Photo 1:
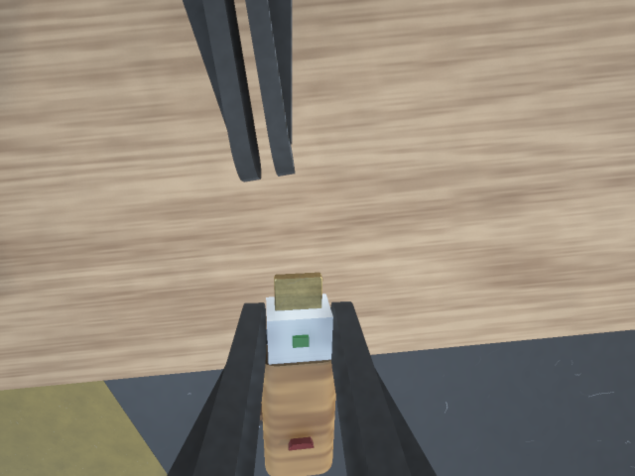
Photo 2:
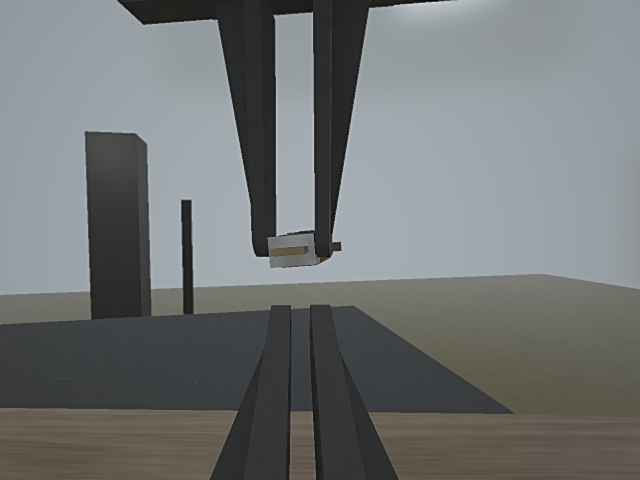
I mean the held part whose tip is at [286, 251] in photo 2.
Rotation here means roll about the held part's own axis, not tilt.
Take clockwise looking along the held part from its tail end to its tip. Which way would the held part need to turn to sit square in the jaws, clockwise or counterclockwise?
counterclockwise
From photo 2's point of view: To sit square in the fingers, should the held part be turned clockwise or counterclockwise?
clockwise
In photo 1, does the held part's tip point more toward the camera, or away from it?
toward
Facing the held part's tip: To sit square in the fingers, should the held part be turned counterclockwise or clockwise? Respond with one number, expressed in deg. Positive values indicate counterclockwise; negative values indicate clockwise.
-4.9
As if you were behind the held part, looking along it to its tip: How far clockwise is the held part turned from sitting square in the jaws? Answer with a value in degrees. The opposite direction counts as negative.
4.9
